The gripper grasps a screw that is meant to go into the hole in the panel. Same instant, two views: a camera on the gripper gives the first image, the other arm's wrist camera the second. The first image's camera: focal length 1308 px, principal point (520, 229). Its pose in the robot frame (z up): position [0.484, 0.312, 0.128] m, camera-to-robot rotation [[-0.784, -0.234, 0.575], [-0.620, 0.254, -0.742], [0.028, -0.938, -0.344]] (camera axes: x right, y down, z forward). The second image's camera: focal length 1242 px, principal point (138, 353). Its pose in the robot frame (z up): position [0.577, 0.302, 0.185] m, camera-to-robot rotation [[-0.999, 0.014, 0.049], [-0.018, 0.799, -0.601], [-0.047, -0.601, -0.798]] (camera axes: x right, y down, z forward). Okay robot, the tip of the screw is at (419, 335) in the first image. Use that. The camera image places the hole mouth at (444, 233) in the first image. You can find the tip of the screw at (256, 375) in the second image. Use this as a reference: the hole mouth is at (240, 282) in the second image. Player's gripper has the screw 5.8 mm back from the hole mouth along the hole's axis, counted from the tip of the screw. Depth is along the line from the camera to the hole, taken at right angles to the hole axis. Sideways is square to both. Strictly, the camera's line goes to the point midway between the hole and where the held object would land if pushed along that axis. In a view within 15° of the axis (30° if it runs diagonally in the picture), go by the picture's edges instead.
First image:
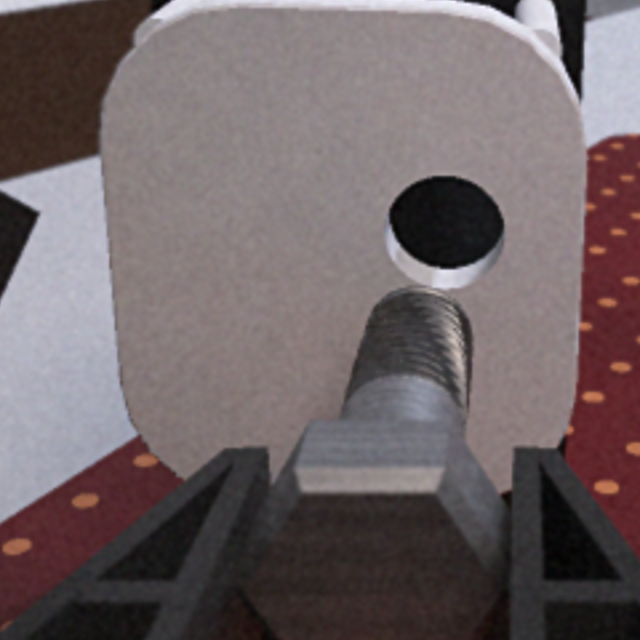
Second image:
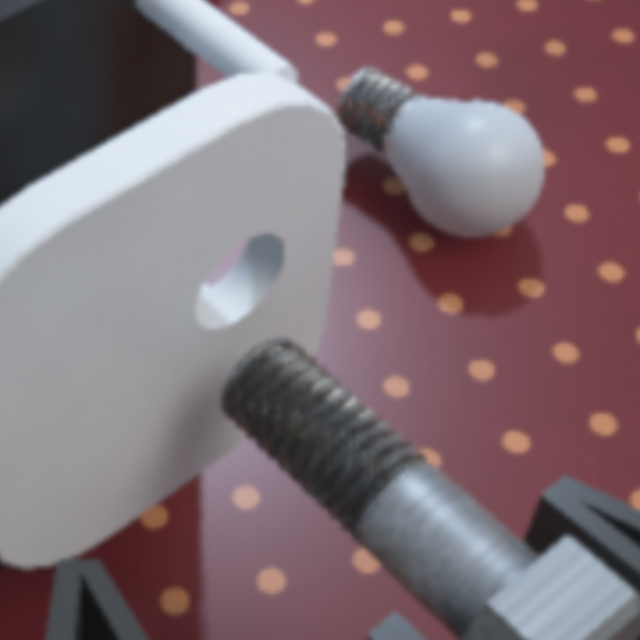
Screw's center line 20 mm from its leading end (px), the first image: (404, 418)
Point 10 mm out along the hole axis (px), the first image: (440, 267)
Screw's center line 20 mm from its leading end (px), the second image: (378, 487)
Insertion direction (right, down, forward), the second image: [-0.61, -0.62, 0.50]
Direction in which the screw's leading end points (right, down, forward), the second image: [-0.60, -0.60, 0.53]
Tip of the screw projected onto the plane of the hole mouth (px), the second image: (224, 344)
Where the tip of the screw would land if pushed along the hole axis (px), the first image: (422, 313)
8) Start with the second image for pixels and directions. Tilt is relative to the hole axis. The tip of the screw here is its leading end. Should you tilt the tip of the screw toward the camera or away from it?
toward
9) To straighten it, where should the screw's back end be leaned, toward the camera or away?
It should be leaned away from the camera.
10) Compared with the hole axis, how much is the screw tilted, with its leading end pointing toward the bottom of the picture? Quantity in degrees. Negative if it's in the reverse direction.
0.7
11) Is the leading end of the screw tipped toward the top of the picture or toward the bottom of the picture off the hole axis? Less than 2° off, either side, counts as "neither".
neither
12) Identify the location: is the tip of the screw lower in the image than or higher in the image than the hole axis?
Lower
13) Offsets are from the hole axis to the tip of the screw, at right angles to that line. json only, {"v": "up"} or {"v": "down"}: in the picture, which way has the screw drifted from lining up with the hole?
{"v": "down"}
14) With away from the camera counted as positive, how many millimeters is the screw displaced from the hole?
7.5 mm
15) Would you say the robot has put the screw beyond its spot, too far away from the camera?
Yes
